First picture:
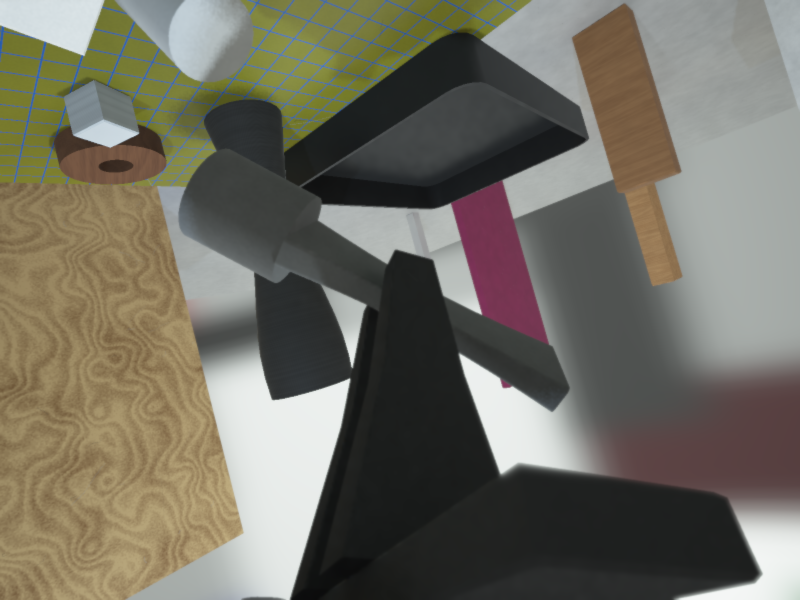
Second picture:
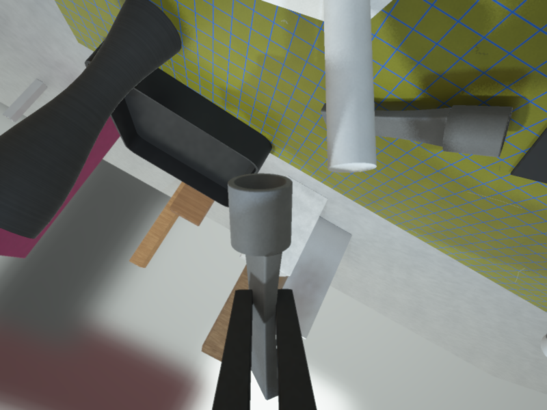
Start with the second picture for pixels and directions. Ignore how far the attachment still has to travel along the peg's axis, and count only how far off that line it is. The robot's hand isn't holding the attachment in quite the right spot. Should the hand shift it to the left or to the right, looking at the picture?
It should shift it to the right.
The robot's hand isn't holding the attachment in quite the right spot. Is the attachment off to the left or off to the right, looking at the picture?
It's off to the left.
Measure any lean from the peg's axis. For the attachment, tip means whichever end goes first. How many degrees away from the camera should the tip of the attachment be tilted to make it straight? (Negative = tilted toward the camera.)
25.3°
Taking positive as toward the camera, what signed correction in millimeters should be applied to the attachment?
-6 mm
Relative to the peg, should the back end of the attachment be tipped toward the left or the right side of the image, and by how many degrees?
Toward the right side, 3.3 degrees
